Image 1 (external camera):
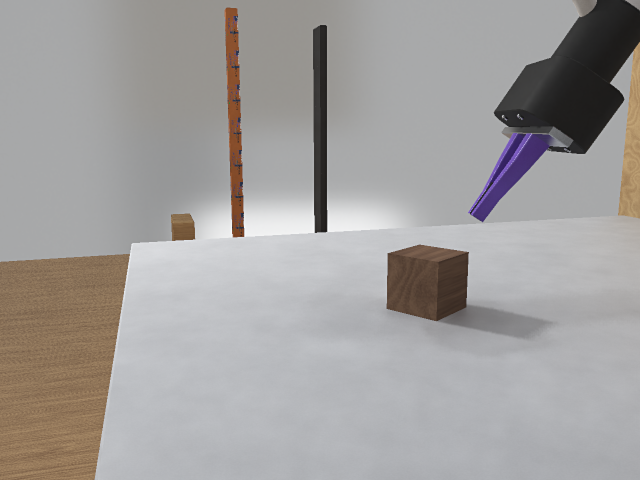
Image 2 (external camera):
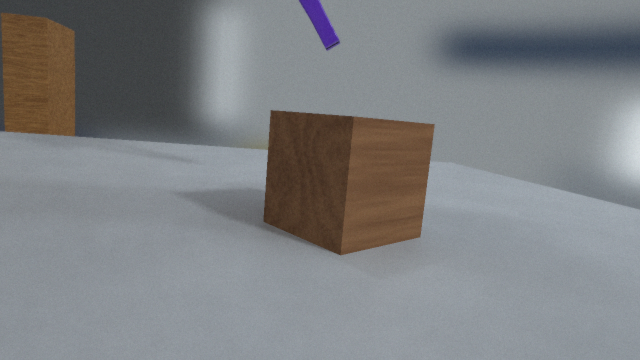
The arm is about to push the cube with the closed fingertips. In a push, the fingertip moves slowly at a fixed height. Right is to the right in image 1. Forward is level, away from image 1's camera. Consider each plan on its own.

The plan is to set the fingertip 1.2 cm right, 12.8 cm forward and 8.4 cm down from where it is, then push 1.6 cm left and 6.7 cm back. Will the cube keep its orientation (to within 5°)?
No

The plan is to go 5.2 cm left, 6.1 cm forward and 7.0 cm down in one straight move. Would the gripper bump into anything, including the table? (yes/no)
yes

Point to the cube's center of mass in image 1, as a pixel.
(427, 280)
